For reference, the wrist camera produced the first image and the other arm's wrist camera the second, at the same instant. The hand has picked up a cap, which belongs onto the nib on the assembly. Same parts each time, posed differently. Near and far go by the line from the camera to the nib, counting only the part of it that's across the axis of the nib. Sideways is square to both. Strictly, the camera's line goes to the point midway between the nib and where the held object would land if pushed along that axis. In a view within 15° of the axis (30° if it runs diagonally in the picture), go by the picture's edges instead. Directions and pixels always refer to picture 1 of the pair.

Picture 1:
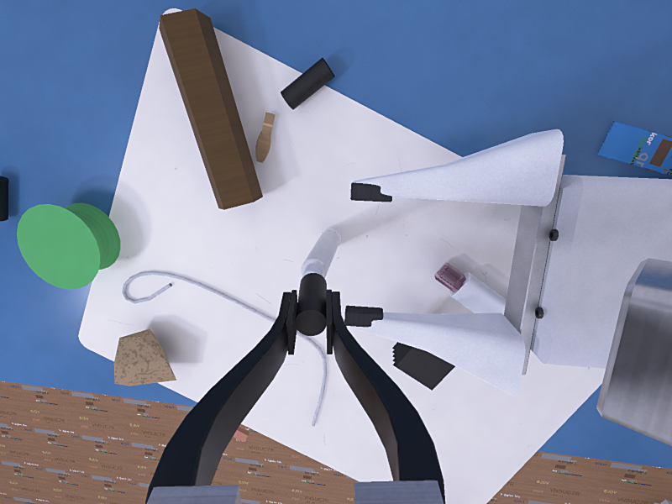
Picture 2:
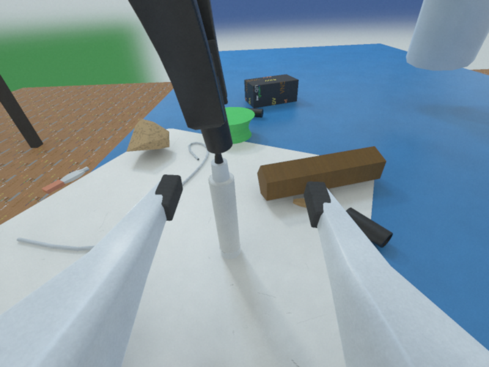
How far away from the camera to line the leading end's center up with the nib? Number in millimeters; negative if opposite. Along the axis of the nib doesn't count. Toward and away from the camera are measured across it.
3.2
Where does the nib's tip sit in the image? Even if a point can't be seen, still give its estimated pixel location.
(307, 283)

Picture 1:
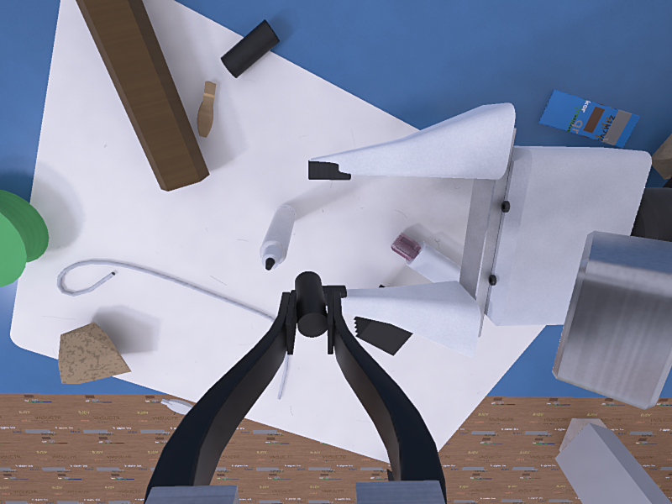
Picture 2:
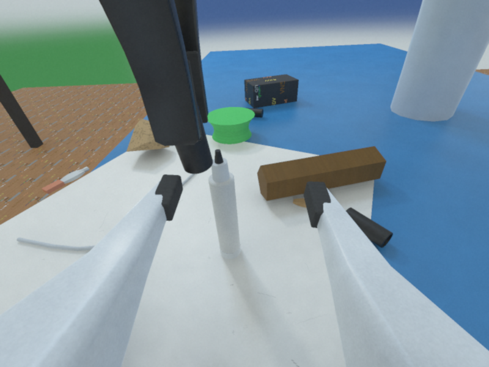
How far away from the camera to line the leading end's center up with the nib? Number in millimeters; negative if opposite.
-1.4
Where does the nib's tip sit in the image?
(268, 267)

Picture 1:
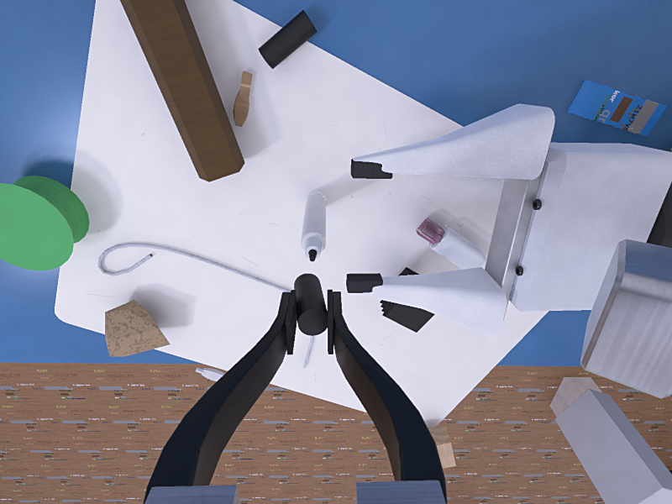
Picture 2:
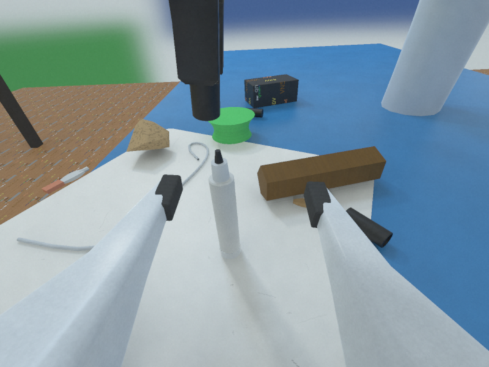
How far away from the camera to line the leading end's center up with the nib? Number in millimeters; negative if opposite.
-3.3
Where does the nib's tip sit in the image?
(312, 259)
